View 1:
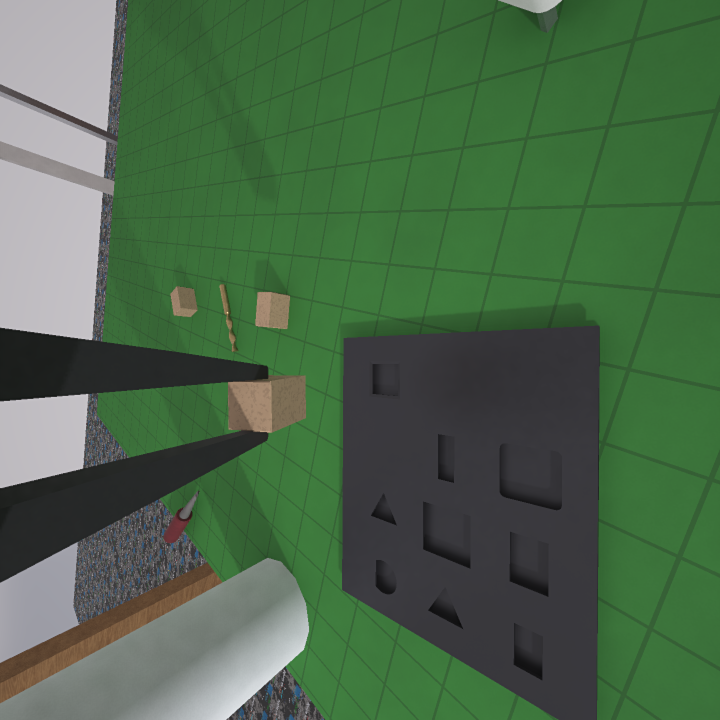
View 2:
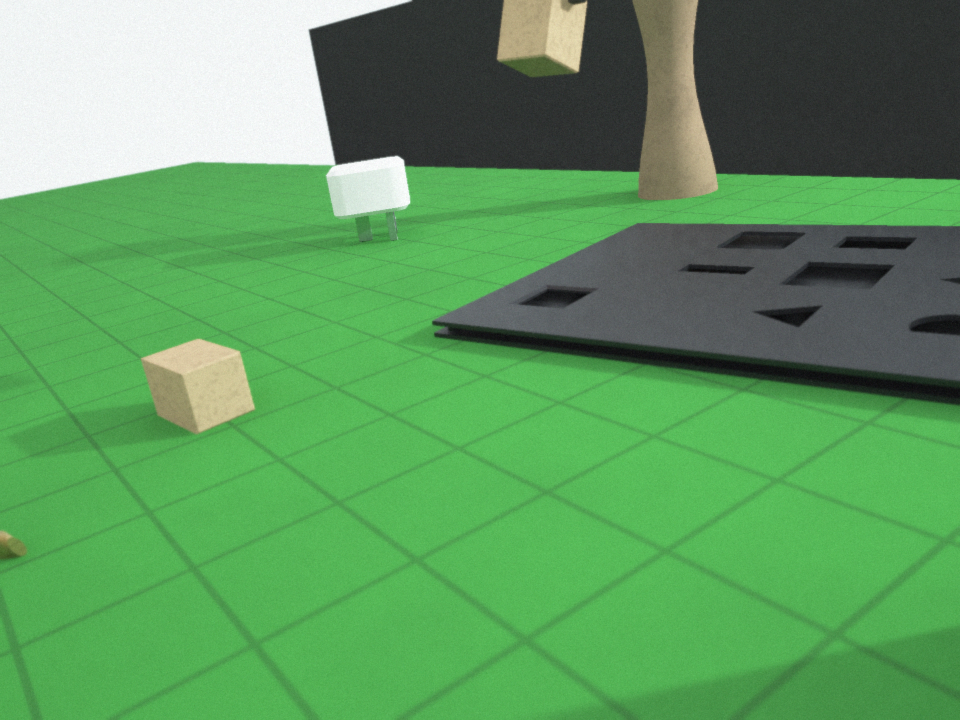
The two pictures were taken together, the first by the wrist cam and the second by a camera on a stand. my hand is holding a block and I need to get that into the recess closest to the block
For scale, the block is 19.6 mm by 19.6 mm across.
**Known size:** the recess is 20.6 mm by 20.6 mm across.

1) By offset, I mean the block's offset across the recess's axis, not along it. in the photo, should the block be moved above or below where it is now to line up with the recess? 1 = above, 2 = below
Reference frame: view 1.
1

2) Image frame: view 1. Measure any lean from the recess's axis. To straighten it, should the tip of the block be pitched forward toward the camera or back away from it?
The tip should be pitched forward toward the camera.

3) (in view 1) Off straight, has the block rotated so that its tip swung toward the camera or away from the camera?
Away from the camera

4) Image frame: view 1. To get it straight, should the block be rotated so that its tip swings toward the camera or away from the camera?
Toward the camera

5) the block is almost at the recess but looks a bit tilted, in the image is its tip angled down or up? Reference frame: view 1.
its tip is angled up.
